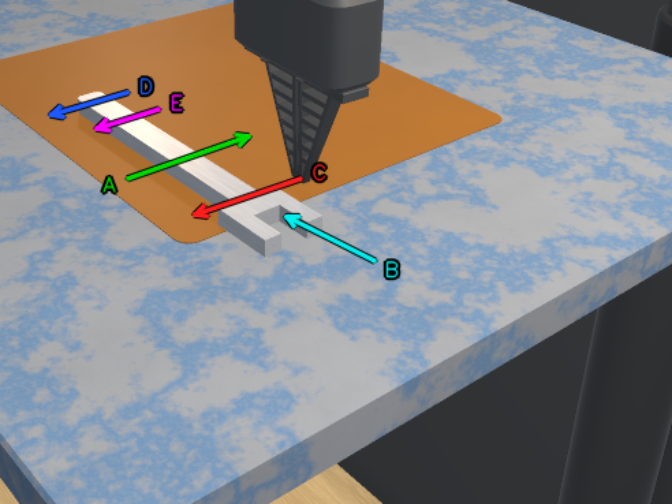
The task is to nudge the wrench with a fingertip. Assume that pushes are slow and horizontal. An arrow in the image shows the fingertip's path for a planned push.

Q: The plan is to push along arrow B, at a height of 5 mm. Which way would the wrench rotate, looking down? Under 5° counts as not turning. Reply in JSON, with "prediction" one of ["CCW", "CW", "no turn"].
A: {"prediction": "no turn"}
